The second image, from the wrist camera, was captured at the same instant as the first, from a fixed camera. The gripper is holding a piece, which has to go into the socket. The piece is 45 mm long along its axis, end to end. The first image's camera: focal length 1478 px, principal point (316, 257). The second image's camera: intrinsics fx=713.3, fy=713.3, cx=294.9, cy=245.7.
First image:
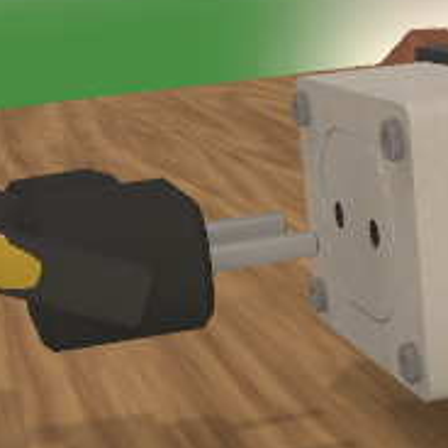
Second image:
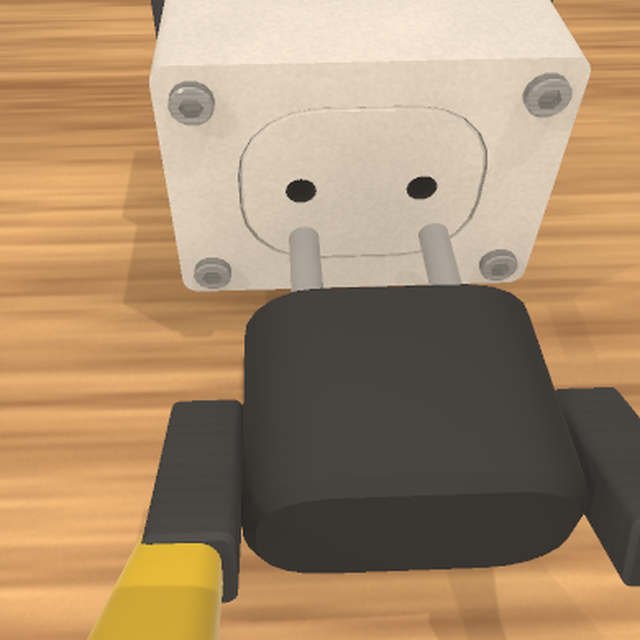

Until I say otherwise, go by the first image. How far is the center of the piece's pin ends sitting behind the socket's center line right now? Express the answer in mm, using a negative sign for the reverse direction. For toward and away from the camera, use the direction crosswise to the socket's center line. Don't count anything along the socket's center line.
0

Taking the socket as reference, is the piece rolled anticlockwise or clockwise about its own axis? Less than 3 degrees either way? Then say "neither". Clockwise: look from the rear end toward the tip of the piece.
neither

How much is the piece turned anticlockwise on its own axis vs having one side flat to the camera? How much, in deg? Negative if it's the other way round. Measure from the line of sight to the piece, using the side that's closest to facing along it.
-12
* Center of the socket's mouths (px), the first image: (356, 224)
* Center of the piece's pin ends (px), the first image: (299, 232)
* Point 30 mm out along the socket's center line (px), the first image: (180, 250)
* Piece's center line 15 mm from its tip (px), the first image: (211, 245)
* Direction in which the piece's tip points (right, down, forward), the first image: [0.95, -0.15, 0.26]
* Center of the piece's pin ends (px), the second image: (368, 233)
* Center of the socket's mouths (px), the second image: (361, 189)
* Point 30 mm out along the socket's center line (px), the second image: (385, 343)
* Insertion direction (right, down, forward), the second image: [-0.04, -0.71, 0.70]
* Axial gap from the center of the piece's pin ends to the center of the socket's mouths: 10 mm
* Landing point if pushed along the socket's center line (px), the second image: (361, 189)
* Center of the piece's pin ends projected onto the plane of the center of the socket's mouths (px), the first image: (356, 224)

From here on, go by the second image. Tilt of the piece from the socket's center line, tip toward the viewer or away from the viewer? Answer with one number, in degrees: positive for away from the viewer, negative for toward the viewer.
0
